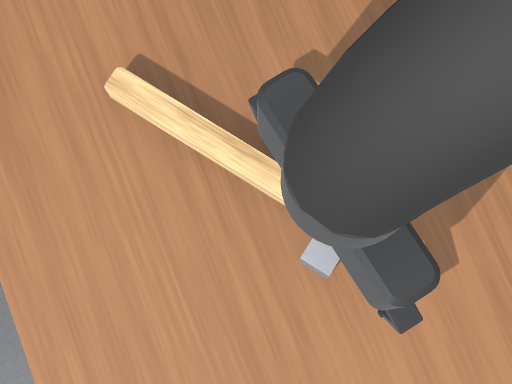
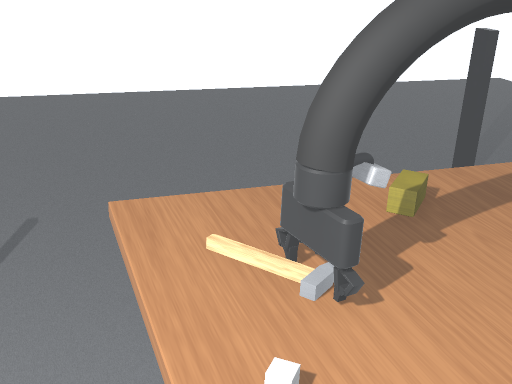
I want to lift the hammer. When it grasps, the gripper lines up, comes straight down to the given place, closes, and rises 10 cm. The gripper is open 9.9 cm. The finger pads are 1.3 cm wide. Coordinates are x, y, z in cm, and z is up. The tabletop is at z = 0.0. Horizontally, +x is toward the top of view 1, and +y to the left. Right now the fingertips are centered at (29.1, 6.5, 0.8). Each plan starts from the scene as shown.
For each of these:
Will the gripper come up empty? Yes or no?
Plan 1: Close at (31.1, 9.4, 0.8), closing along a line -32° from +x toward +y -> No
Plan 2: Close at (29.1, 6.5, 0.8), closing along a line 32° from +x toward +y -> No
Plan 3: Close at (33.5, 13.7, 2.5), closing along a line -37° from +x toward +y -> Yes
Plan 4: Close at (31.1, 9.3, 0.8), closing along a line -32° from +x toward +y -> No
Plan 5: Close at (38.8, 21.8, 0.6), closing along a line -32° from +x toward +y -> Yes
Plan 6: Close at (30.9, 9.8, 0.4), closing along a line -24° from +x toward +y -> No
